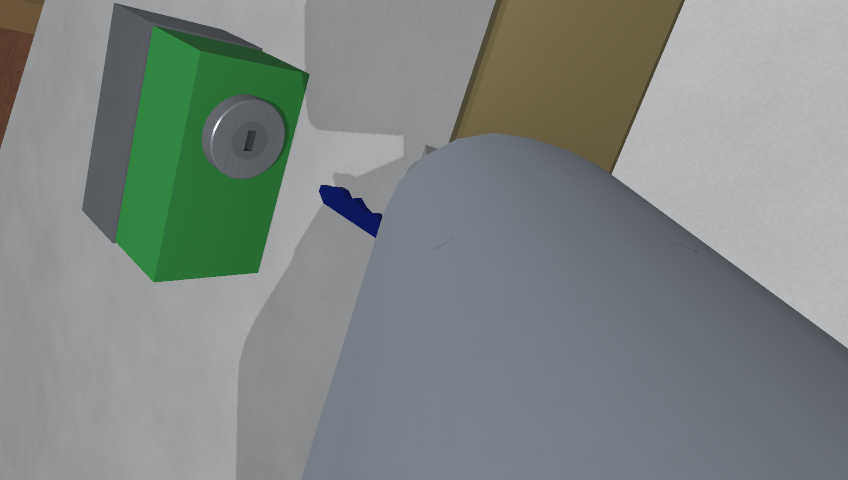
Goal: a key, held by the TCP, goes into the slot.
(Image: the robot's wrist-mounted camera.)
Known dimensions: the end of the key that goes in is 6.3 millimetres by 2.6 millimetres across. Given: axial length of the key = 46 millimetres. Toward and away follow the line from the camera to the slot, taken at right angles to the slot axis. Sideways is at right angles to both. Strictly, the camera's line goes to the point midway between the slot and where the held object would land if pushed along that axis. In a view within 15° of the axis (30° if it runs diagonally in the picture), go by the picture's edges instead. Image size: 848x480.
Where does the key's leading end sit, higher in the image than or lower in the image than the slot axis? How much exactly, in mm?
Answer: 0.0 mm
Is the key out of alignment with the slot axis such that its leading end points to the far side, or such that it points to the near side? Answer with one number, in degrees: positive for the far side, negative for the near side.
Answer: 0
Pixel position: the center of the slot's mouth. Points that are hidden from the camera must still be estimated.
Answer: [250, 140]
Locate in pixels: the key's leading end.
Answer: [323, 188]
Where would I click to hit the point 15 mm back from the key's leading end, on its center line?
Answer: [358, 210]
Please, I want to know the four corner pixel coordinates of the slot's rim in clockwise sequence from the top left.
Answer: [248, 130], [256, 131], [251, 151], [243, 150]
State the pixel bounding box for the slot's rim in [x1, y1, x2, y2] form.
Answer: [243, 130, 256, 151]
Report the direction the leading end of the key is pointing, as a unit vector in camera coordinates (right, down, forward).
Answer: [-0.70, -0.44, 0.57]
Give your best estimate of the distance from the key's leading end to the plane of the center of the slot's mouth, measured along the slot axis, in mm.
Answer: 37.1
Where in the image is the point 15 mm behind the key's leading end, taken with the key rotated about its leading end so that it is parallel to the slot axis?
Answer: [358, 210]
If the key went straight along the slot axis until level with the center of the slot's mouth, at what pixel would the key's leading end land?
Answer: [250, 140]
